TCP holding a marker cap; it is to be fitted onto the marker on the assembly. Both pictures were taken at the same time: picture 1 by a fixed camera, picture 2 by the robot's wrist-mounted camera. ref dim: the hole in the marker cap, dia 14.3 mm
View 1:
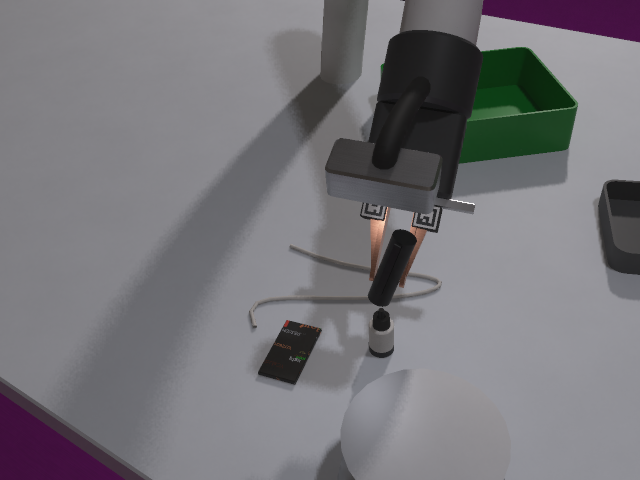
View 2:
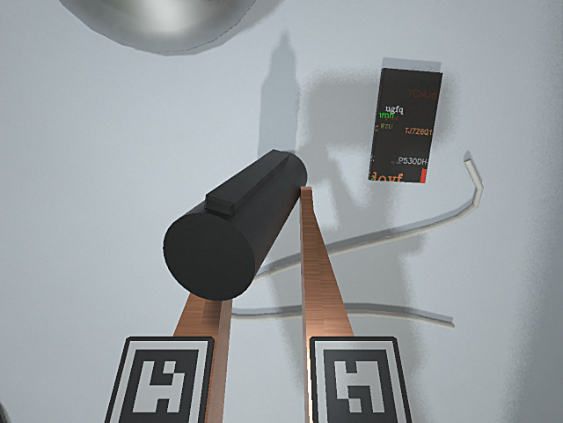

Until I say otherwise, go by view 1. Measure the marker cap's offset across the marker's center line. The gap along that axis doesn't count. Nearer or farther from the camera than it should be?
nearer
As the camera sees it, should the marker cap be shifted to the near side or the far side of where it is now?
the far side
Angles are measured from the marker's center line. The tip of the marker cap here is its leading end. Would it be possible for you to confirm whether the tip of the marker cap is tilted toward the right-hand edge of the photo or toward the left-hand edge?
It is tilted toward the left-hand edge.
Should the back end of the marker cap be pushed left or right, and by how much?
Left, 18°
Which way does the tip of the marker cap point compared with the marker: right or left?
Left
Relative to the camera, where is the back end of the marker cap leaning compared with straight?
Away from the camera
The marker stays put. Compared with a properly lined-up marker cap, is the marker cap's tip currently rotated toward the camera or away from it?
The tip is rotated 4° toward the camera.
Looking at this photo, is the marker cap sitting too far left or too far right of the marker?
It's sitting too far left.
